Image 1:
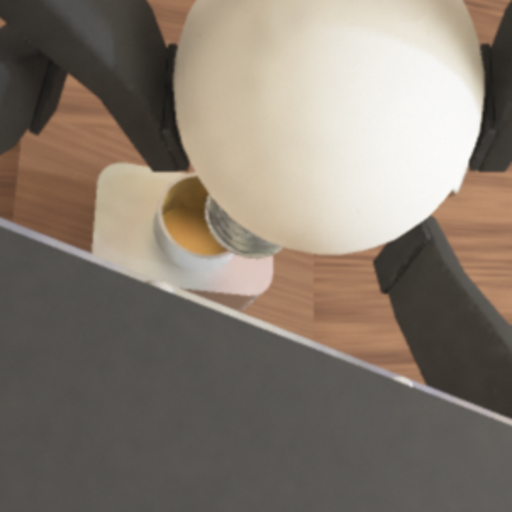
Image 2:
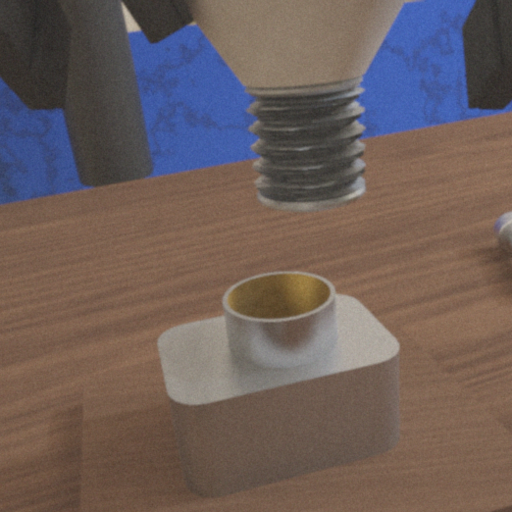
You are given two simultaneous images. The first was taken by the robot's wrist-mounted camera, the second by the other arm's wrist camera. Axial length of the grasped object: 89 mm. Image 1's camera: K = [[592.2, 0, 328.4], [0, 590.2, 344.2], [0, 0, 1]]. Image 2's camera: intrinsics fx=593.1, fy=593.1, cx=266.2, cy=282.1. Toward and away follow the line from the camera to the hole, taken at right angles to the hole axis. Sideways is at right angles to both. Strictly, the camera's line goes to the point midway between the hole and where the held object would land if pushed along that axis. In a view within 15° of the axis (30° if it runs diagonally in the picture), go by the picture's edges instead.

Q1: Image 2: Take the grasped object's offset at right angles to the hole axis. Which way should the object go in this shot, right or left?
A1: It should go left.
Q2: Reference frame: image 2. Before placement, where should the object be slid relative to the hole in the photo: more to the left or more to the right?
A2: It should be slid more to the left.
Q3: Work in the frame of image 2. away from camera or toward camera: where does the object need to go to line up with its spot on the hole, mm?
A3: away from camera, 8.6 mm
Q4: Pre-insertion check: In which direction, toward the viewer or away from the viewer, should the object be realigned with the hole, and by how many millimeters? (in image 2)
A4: Away from the viewer, 8.6 mm
